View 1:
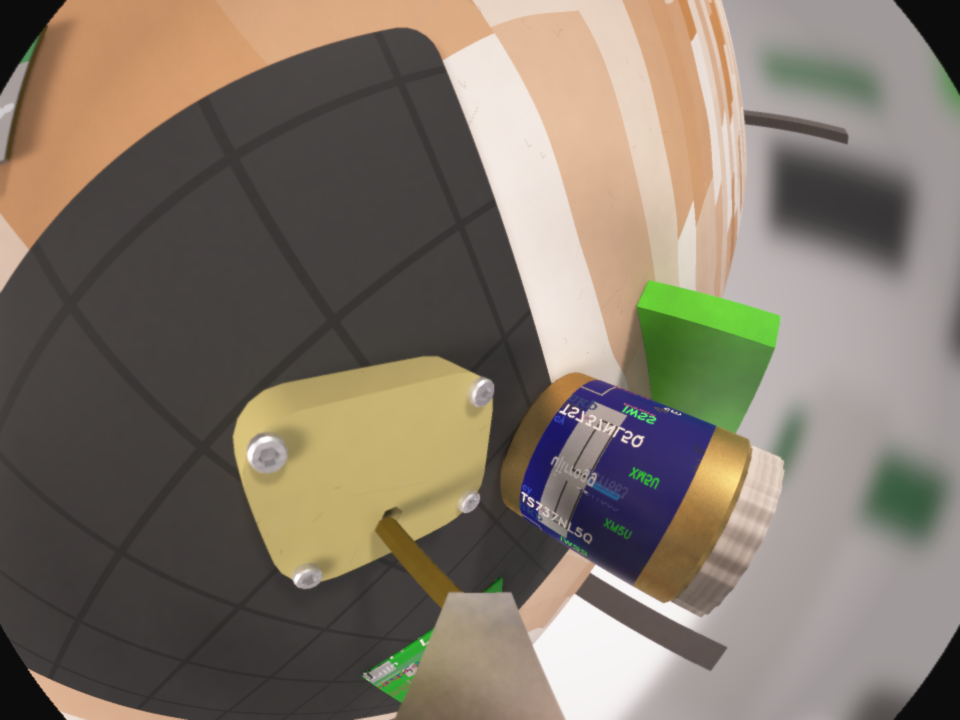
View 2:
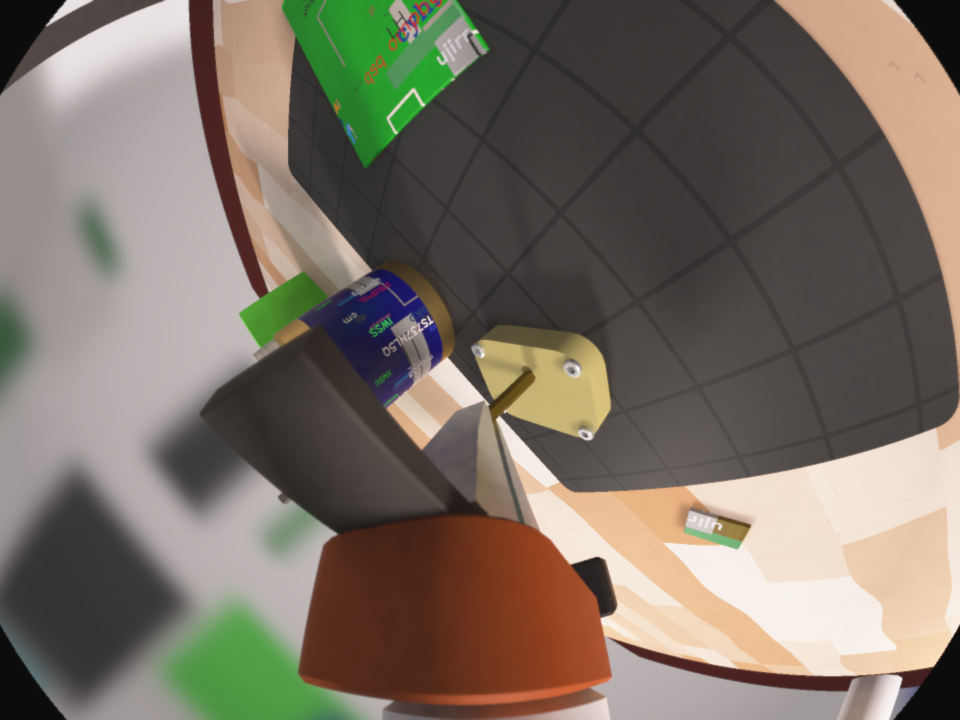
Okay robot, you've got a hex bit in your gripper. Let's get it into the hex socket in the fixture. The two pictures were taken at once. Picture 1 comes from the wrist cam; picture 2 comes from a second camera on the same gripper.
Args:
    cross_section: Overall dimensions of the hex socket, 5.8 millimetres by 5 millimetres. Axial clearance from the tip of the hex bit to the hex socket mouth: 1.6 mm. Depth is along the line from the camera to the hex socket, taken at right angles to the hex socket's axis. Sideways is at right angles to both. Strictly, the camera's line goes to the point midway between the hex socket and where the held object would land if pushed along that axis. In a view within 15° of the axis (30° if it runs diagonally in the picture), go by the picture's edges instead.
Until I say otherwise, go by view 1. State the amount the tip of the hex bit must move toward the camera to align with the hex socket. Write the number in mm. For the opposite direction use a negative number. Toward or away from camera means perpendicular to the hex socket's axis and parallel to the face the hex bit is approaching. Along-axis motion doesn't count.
-1.4
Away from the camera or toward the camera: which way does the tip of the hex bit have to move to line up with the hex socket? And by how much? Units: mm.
away, 1.4 mm
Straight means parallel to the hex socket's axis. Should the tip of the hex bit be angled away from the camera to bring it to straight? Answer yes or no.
yes
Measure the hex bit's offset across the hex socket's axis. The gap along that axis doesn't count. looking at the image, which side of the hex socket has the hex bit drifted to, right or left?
left
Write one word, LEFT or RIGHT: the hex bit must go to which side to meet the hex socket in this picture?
RIGHT
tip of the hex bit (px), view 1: (384, 524)
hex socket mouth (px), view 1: (391, 516)
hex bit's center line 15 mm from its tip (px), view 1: (427, 573)
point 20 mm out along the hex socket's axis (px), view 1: (449, 576)
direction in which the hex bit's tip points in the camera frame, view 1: [-0.68, -0.35, 0.64]
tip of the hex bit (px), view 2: (530, 375)
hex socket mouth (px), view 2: (527, 371)
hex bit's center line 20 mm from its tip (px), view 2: (497, 407)
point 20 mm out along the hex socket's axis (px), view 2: (495, 404)
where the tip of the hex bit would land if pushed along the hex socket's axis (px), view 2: (532, 373)
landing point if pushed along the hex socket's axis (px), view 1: (381, 520)
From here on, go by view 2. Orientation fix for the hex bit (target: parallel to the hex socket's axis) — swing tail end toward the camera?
no
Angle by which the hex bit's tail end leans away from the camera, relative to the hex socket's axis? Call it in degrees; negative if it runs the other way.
-2
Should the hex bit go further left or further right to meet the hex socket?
left
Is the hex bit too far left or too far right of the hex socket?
right
